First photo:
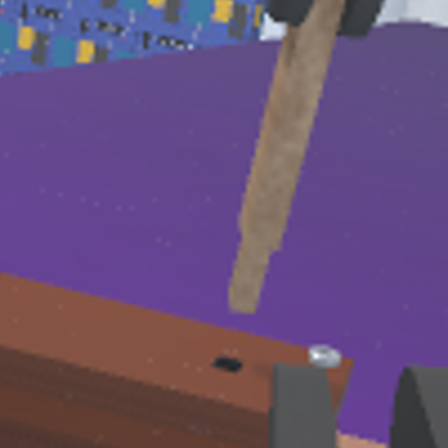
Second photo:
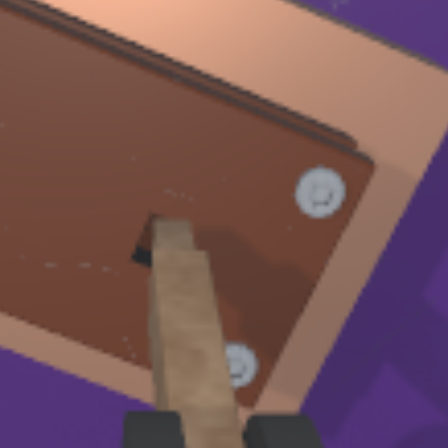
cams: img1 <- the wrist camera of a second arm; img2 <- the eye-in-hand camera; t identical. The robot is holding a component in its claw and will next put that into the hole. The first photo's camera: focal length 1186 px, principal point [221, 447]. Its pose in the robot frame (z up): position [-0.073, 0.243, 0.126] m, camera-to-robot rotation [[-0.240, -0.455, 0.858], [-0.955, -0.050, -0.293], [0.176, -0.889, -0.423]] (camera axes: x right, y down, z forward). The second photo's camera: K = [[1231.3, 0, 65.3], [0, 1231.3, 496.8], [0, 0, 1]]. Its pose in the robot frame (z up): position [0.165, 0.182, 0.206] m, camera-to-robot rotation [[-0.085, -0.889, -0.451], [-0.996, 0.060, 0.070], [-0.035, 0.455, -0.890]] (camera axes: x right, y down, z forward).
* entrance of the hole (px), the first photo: [228, 364]
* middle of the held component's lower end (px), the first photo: [240, 305]
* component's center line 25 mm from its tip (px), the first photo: [273, 176]
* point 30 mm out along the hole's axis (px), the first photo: [258, 204]
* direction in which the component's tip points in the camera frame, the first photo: [-0.22, 0.82, 0.53]
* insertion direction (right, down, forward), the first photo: [-0.18, 0.89, 0.42]
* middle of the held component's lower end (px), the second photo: [170, 241]
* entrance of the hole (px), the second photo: [158, 243]
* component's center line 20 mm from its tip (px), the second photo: [180, 316]
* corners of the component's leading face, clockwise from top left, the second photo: [154, 218], [189, 218], [186, 264], [151, 264]
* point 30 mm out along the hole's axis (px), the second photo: [167, 318]
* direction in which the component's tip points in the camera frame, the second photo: [0.01, -0.57, 0.82]
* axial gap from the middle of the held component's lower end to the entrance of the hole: 10 mm
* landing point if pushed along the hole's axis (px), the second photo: [167, 219]
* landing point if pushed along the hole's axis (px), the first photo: [230, 358]

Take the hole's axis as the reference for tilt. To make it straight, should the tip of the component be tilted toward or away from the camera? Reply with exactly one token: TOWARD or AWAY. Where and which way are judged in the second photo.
AWAY

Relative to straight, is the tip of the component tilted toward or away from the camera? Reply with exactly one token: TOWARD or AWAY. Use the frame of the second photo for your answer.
TOWARD

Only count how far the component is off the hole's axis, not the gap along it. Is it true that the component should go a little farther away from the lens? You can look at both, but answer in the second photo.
Yes

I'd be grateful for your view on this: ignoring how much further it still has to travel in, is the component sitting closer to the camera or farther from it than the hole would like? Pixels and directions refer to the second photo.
closer

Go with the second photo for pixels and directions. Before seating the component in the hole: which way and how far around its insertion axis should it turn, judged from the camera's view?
clockwise 20.9°
